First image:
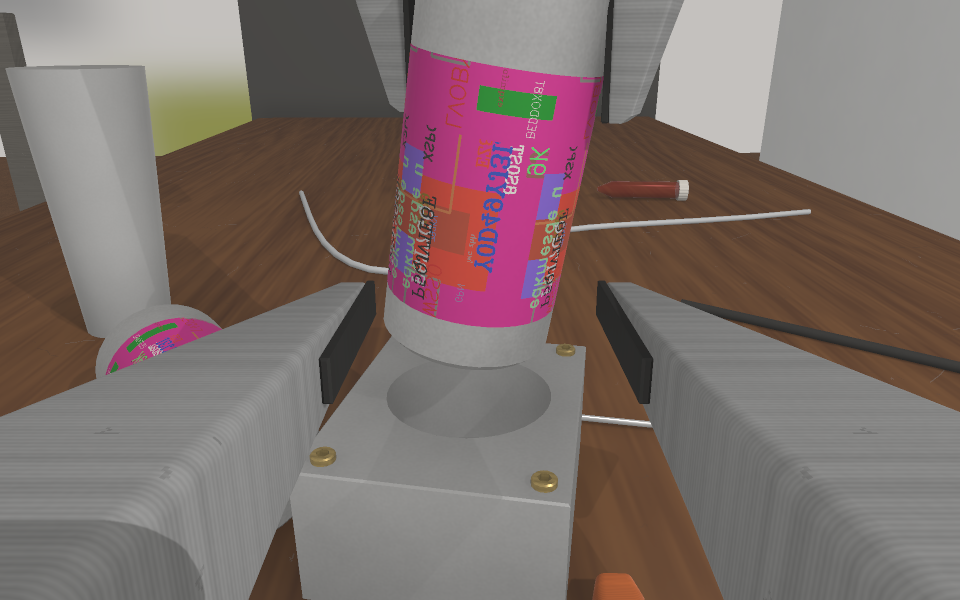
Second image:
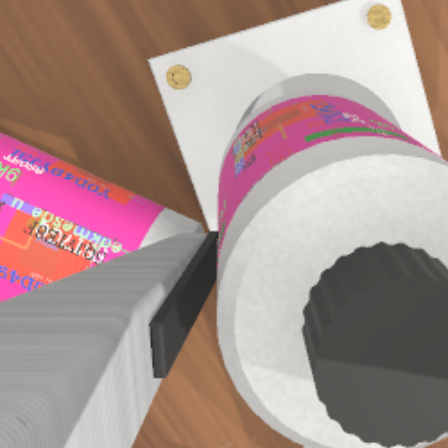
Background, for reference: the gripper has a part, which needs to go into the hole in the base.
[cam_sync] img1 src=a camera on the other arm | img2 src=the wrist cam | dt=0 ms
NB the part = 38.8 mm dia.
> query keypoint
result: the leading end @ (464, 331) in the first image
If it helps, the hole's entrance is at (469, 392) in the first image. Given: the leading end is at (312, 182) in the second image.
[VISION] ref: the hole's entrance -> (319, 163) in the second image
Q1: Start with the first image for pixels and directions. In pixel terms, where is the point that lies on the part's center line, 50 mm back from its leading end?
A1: (498, 120)
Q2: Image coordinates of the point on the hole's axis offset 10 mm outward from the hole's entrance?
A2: (468, 356)
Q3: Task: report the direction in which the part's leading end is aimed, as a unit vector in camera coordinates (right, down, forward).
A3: [-0.15, 0.90, 0.42]
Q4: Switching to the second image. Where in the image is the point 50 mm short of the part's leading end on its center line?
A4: (348, 252)
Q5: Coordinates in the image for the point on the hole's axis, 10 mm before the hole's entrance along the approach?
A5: (316, 172)
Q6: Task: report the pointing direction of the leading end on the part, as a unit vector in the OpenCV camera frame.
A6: [-0.17, -0.29, 0.94]
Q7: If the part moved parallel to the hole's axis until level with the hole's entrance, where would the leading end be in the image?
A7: (316, 166)
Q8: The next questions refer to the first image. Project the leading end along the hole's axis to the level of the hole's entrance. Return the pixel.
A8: (465, 393)
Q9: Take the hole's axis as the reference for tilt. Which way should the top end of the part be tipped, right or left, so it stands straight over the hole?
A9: It should be tipped left.
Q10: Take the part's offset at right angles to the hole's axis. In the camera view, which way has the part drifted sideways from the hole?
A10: To the left
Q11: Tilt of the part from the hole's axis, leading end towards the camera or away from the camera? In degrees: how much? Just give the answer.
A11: away, 4 deg
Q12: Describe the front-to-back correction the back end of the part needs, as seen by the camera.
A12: Leaning away from the camera
